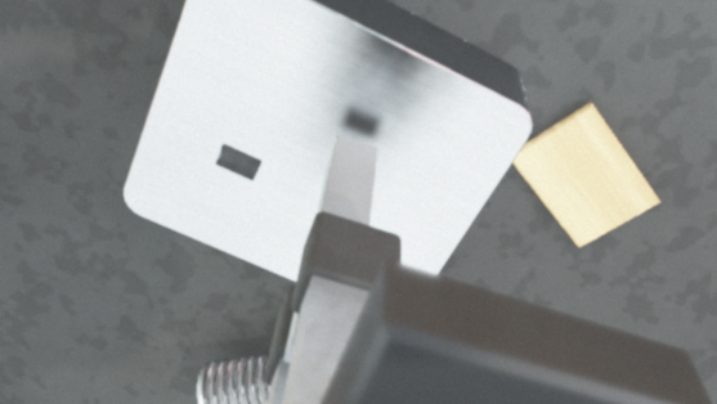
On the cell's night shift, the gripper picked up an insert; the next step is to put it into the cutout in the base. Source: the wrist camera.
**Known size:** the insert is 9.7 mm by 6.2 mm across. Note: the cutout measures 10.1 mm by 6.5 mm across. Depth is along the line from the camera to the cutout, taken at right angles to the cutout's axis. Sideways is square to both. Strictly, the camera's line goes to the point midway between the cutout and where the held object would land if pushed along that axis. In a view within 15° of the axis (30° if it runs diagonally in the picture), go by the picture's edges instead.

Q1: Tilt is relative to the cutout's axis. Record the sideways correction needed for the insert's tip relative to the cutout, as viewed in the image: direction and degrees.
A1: Right, 3°
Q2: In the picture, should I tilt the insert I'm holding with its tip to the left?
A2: No
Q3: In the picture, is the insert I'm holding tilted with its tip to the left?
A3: Yes
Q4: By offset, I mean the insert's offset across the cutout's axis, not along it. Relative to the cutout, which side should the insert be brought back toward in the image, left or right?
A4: Left
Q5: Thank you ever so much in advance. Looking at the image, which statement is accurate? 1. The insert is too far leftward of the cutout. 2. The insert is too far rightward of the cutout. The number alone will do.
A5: 2
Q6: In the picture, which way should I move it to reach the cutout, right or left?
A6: left
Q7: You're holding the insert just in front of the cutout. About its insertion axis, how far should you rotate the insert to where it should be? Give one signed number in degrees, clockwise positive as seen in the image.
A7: +6°
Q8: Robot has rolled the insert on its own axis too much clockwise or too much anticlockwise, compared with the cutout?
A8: anticlockwise
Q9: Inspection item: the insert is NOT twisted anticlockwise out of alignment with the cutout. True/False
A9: False
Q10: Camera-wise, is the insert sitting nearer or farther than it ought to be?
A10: nearer
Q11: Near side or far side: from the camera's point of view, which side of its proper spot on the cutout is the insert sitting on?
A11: Near side
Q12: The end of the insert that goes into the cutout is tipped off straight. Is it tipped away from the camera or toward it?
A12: toward
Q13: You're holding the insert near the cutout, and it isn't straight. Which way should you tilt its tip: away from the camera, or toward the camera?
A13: away
